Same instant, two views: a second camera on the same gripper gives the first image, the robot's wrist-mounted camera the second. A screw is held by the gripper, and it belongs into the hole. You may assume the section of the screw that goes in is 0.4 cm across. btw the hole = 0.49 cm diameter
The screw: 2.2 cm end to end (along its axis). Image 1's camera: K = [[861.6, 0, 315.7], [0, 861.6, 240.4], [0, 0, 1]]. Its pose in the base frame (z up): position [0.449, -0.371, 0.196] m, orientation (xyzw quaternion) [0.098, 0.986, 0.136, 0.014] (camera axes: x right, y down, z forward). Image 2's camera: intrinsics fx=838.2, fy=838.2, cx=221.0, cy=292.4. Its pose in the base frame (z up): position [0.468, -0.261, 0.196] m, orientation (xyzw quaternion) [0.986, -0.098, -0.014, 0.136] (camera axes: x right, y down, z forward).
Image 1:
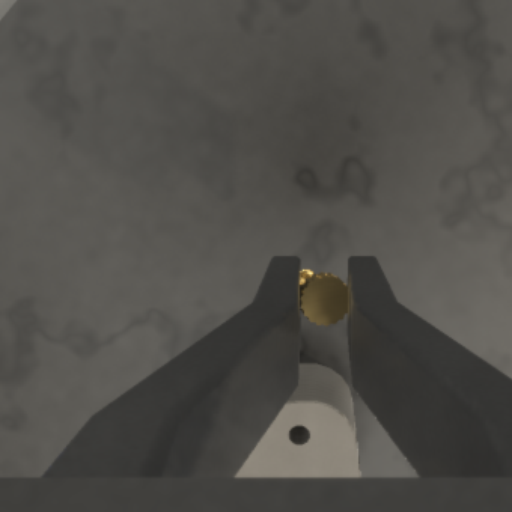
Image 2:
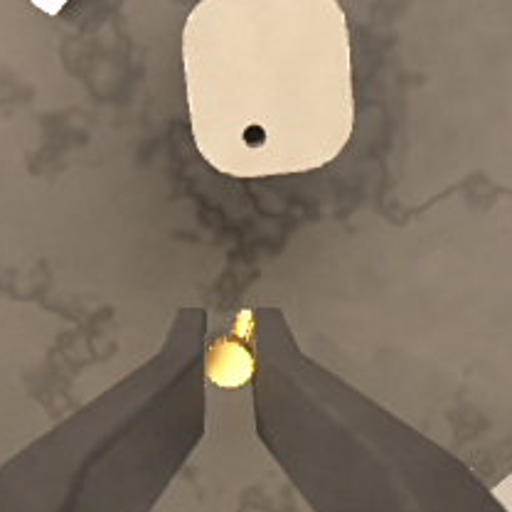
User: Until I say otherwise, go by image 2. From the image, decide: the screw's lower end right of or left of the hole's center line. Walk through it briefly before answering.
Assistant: Tip at (245, 318), hole at (254, 136)
Gap along the axis ≈ 3.3 mm
Pushed straight in, it lands at (244, 313)
Its miss has a component of 8.1 px left
Scale that way ≈ 4.71 px/mm
Offset = 8.1 / 4.71 = 1.7 mm
Answer: left
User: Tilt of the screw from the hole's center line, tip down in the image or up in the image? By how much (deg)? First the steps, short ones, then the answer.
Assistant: Tip at (245, 318)
20 mm back along its center line: (229, 360)
If it were straight, that would be at (248, 349)
The difference has a component of 11.6 px down in the image
At about 4.9 px/mm, that's 11.6 / 4.9 = 2.4 mm
Its back end leans asin(2.4 / 20) = 7° that way, so its tip points up in the image
Answer: up, 7 degrees
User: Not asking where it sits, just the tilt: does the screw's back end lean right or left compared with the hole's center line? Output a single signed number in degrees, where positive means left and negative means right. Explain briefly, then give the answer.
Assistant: Tip at (245, 318)
20 mm back along its center line: (229, 360)
If it were straight, that would be at (248, 349)
The difference has a component of 18.9 px left
At about 5.2 px/mm, that's 18.9 / 5.2 = 3.6 mm
Its back end leans asin(3.6 / 20) = 10° that way, so its tip points right
Answer: 10
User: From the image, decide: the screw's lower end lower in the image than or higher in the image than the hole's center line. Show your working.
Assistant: Tip at (245, 318), hole at (254, 136)
Gap along the axis ≈ 3.3 mm
Pushed straight in, it lands at (244, 313)
Its miss has a component of 177.4 px down in the image
Scale that way ≈ 4.63 px/mm
Offset = 177.4 / 4.63 = 38.3 mm
Answer: lower
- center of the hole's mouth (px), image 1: (299, 435)
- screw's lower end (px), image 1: (306, 278)
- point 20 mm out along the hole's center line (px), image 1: (297, 483)
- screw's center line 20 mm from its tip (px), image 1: (324, 299)
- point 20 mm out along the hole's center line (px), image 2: (258, 146)
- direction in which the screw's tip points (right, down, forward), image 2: [0.18, -0.38, 0.91]
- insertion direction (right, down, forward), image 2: [0.00, -0.27, 0.96]
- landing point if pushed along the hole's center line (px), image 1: (306, 273)
